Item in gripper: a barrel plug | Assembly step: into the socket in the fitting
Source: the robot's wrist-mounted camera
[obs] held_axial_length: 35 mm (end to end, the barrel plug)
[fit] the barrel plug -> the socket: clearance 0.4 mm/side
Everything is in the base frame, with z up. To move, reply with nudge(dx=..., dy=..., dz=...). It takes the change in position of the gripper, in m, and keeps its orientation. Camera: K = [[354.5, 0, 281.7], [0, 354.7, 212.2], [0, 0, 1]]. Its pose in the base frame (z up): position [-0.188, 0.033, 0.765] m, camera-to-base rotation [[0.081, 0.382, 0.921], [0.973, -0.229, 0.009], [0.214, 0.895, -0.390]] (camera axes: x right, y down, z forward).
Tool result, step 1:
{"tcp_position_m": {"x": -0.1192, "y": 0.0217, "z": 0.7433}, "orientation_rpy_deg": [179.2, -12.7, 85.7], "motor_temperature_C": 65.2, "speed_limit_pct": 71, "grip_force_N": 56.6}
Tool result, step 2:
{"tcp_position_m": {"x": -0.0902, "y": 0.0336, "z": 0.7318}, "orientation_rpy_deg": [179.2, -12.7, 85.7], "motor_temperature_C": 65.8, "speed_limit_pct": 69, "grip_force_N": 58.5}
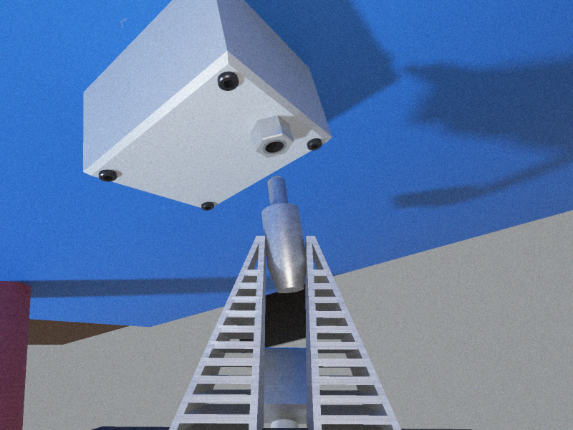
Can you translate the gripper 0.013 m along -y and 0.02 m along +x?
nudge(dx=0.0200, dy=-0.0130, dz=0.0000)

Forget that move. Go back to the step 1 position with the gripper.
nudge(dx=-0.0290, dy=-0.0119, dz=0.0115)

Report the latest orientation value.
[179.2, -12.7, 85.7]
